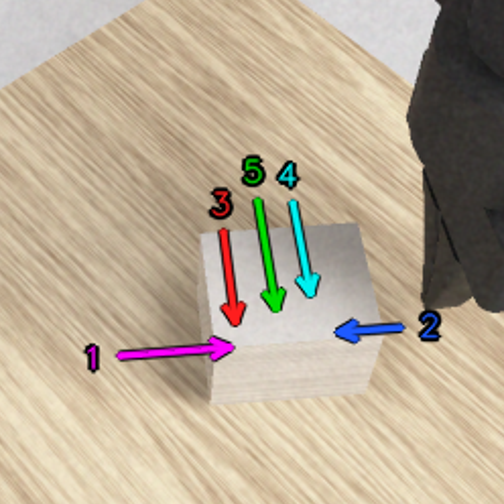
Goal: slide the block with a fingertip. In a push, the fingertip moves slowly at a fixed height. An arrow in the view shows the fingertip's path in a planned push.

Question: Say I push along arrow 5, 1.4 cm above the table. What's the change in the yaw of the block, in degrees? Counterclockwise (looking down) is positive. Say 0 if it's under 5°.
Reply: 0
